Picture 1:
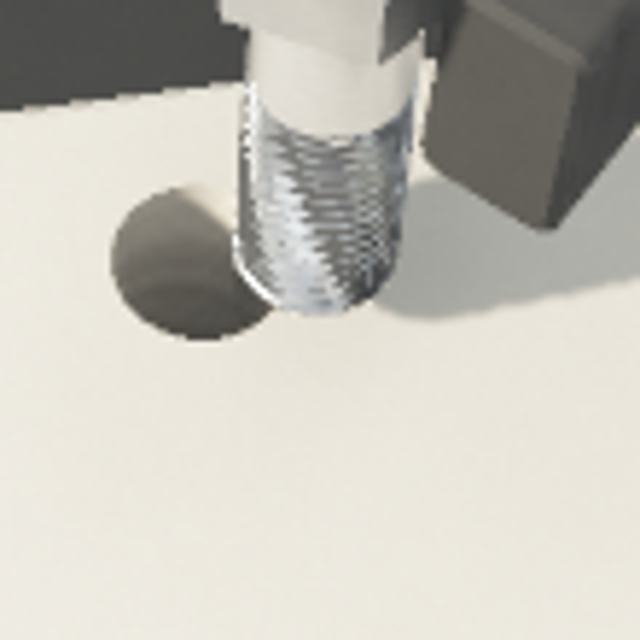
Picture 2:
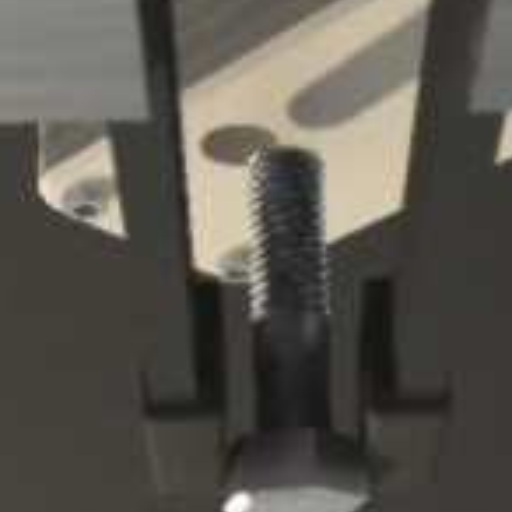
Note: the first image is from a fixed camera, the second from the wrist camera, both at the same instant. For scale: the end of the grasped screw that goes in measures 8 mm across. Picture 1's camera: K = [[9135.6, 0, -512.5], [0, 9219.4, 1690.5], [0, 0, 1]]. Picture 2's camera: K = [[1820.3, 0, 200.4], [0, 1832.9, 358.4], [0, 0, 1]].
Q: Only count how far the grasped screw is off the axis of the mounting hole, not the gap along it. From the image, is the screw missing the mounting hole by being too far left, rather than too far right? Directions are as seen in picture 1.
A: No

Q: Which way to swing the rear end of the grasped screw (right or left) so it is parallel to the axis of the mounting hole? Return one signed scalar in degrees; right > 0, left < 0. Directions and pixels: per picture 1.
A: 3

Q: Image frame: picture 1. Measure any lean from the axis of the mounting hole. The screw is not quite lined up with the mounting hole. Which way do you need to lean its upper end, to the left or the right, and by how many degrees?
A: To the right, 3°

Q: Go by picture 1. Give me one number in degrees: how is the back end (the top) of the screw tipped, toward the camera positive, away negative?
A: +6°

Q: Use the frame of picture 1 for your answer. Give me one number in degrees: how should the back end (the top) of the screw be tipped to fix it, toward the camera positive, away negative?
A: -6°
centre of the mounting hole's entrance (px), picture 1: (199, 262)
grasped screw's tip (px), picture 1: (316, 245)
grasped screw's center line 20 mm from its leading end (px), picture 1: (335, 37)
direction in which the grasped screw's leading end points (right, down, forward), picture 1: [0.04, 0.31, 0.95]
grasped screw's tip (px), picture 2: (286, 159)
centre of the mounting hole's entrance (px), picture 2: (239, 145)
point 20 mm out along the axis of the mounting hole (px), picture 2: (242, 319)
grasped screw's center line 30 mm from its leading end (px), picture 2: (293, 443)
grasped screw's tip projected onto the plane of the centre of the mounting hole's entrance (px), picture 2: (285, 133)
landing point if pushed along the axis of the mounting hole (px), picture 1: (309, 280)

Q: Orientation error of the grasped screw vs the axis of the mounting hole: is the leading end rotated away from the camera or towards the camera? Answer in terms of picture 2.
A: towards

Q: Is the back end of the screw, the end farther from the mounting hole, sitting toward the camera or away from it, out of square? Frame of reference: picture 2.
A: Away from it

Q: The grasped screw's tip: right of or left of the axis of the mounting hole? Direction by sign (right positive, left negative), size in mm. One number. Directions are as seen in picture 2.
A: 4.8

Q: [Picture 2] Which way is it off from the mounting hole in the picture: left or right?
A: Right
